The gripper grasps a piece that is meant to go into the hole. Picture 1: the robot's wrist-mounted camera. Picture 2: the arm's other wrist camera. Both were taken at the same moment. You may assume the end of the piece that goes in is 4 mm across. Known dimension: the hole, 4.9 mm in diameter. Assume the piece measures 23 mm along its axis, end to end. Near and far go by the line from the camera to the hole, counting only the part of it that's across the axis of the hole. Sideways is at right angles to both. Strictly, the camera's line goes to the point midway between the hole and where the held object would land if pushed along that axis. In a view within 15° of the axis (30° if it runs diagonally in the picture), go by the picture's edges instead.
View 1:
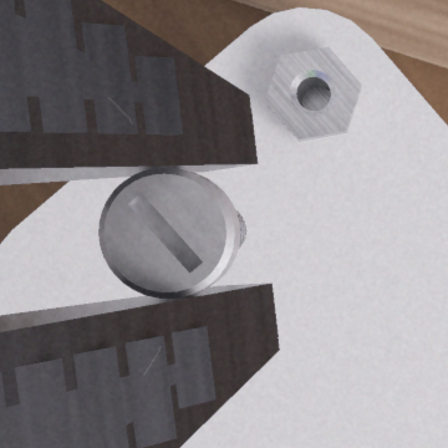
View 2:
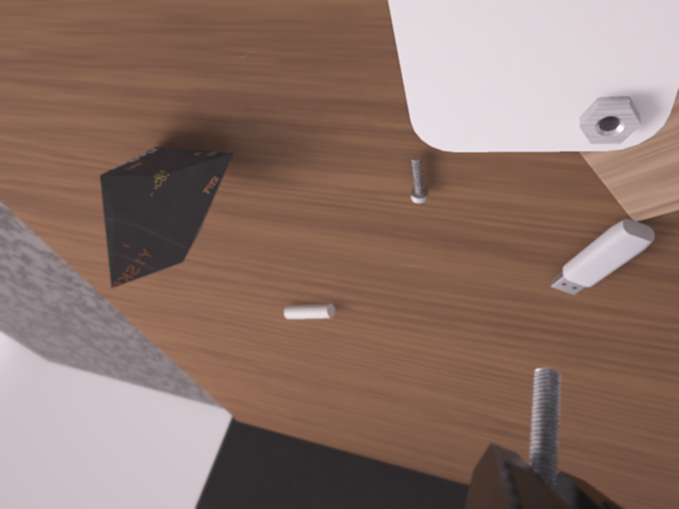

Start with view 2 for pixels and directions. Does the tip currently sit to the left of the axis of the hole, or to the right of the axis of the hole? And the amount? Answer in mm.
10.3 mm left
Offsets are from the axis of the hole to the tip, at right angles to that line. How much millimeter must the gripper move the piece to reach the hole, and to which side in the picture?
10.3 mm to the right
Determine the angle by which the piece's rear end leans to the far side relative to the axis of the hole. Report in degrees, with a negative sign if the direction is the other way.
0
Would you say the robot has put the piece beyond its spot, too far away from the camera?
No
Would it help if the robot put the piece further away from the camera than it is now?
Yes
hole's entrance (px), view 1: (313, 93)
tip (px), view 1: (221, 230)
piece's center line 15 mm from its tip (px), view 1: (189, 232)
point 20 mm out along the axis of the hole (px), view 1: (304, 76)
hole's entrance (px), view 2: (609, 126)
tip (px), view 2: (547, 372)
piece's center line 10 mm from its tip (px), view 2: (544, 435)
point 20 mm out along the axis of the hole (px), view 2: (610, 182)
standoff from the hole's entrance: 76.3 mm
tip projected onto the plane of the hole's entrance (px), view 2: (564, 80)
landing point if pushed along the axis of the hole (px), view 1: (292, 222)
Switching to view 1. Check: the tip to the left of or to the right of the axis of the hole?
left
